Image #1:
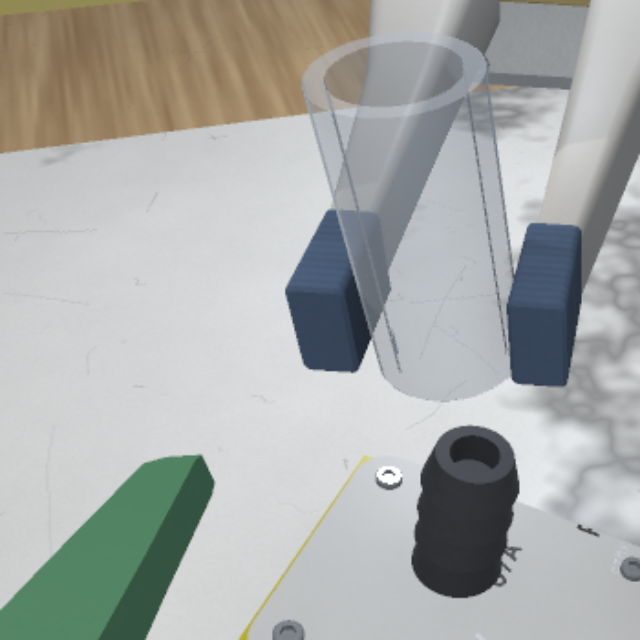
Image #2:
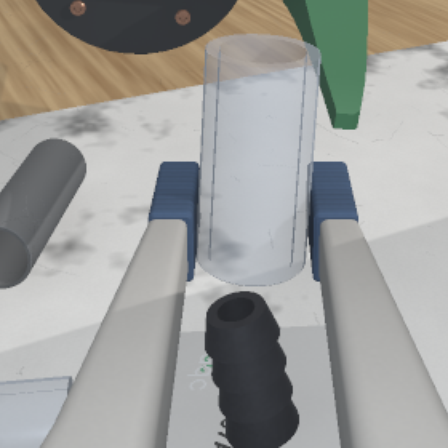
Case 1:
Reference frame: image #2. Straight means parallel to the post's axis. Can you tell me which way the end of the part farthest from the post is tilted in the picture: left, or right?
Right
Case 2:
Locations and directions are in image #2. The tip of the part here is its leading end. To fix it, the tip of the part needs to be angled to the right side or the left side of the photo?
It needs to be angled to the right side.
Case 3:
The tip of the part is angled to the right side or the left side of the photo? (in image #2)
It is angled to the left side.
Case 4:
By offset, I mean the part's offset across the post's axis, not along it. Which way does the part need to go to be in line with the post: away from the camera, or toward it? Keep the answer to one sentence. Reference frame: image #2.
It needs to go away from the camera.
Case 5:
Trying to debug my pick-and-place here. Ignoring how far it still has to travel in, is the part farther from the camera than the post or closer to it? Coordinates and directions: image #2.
Closer
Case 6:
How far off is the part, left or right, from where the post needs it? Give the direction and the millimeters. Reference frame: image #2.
4.6 mm right
